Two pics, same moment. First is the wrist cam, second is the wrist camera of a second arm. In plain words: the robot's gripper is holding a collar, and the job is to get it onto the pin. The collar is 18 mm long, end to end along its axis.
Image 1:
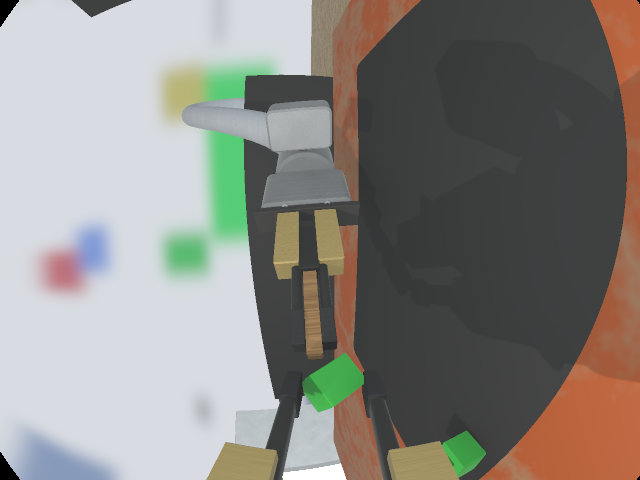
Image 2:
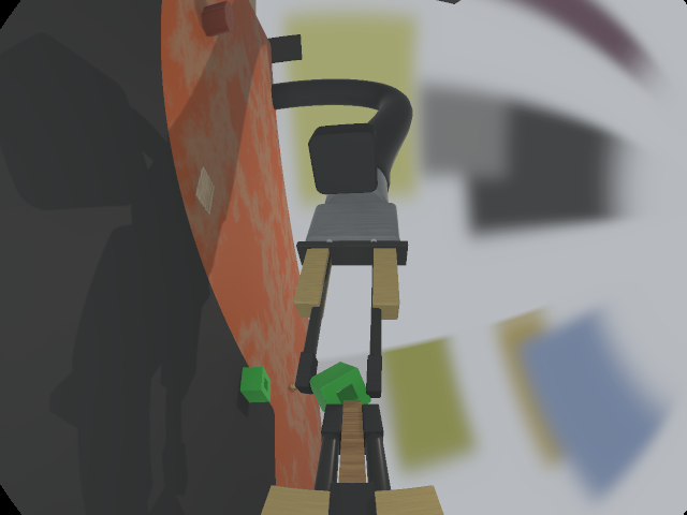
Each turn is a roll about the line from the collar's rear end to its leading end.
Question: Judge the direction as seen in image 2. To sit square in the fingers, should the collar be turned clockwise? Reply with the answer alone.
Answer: Yes
